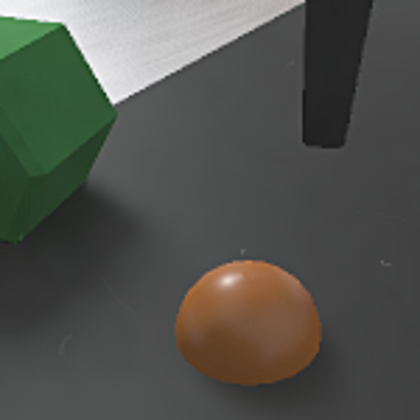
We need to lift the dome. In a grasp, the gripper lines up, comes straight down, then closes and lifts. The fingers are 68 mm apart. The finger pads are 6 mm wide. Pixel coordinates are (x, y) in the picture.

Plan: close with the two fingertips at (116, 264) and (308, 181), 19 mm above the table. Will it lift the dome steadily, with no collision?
No
